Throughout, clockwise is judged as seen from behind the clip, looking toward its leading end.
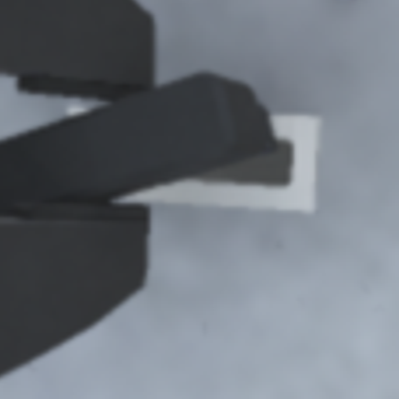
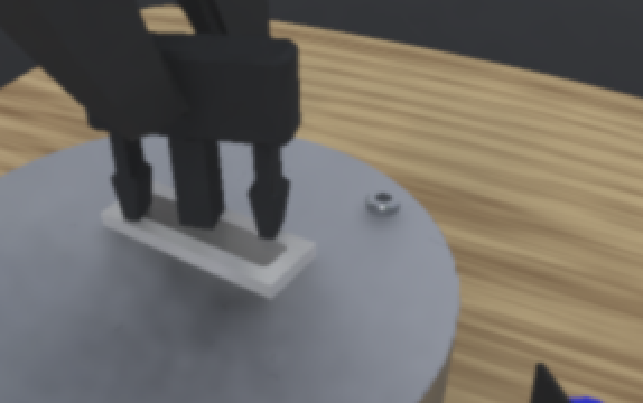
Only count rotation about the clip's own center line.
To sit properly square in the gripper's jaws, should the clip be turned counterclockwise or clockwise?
clockwise
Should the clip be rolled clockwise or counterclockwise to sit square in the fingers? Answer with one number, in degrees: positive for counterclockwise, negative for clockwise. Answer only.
-19
